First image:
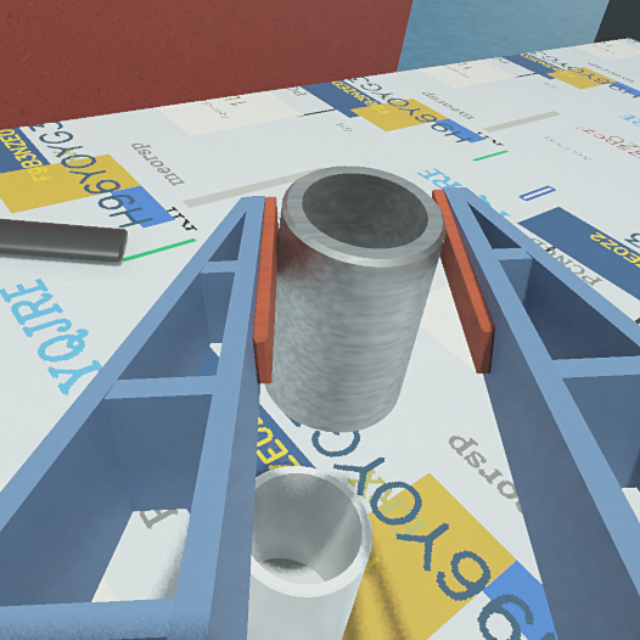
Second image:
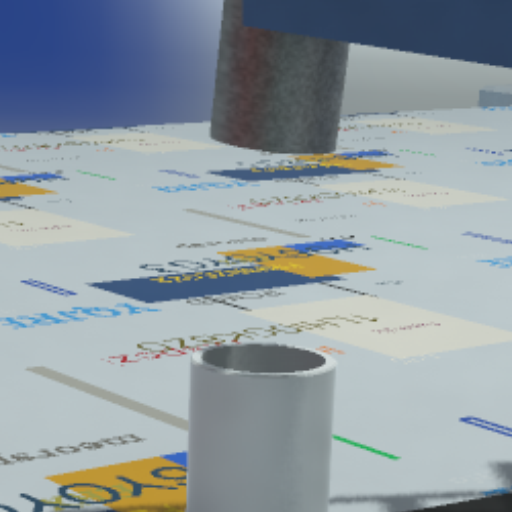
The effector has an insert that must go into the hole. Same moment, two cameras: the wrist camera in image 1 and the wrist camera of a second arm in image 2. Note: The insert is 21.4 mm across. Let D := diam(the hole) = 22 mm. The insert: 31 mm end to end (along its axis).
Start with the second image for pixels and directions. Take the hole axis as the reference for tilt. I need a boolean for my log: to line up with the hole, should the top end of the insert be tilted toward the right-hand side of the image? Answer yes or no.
no

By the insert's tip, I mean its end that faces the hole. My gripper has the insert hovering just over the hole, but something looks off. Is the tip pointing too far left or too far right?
Too far left.

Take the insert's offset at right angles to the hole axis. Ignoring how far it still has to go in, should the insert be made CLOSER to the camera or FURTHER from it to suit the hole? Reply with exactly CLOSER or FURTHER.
FURTHER

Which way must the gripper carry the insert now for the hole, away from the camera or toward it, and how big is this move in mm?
Away from the camera, 1.0 mm.

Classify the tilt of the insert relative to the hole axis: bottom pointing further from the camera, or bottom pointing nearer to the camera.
Further
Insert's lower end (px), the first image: (332, 373)
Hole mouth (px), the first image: (302, 524)
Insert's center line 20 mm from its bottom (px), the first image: (351, 275)
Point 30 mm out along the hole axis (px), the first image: (330, 407)
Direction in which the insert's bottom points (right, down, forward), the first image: [-0.13, 0.81, 0.57]
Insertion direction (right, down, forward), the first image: [-0.16, 0.85, 0.50]
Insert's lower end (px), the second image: (272, 142)
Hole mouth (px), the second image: (263, 358)
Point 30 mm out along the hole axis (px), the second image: (270, 185)
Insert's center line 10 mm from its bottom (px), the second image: (279, 81)
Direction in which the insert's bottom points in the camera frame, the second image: [-0.10, 0.92, 0.38]
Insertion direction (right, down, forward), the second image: [-0.03, 0.94, 0.35]
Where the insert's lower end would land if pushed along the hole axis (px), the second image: (263, 359)
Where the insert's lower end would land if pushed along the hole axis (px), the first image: (296, 524)

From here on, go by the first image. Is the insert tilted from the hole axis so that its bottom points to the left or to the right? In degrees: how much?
1° right

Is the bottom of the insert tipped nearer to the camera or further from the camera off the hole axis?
Further
